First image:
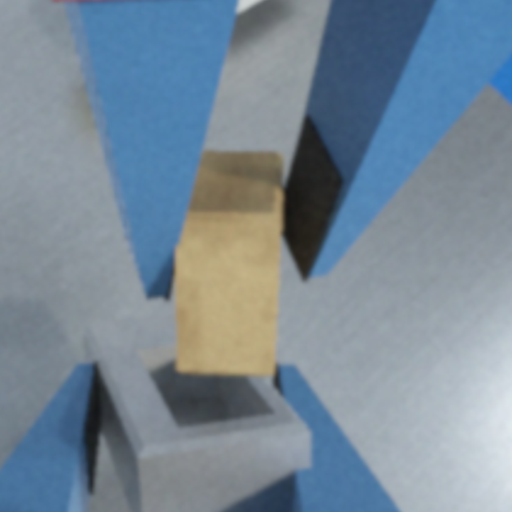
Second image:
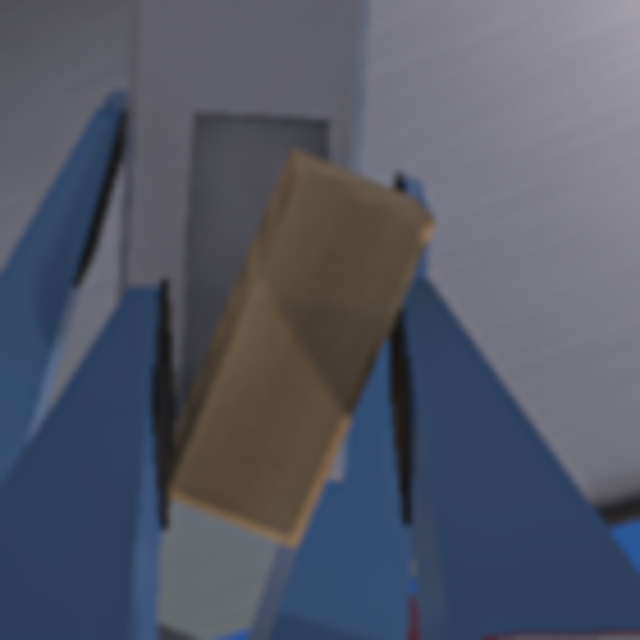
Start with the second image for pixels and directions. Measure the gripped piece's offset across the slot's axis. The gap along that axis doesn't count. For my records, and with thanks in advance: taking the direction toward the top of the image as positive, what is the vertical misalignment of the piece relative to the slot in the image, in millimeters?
-4.5 mm
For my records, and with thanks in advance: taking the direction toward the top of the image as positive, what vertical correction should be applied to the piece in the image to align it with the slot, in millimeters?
+4.5 mm
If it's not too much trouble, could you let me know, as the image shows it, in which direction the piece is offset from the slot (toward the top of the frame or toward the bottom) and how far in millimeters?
Toward the bottom of the frame, 4.5 mm
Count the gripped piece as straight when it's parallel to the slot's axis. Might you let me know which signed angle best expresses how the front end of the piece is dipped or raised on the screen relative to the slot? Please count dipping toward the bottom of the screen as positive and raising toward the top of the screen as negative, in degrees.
-6°
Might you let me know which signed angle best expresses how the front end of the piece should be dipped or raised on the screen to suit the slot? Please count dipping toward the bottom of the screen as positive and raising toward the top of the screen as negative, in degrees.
+6°
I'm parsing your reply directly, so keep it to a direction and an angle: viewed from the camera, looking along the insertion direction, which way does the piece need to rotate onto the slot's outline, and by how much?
counterclockwise 19°
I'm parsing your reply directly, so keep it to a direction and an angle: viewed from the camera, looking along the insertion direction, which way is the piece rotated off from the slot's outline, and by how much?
clockwise 19°
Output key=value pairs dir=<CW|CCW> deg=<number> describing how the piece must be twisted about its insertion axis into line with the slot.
dir=CCW deg=19
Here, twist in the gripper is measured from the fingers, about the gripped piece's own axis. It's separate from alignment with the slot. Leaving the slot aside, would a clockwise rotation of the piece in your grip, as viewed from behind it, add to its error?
Yes
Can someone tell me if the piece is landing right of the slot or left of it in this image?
It's landing right of it.
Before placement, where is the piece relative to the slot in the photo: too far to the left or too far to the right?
It's too far to the right.
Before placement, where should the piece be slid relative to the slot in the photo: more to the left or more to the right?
It should be slid more to the left.
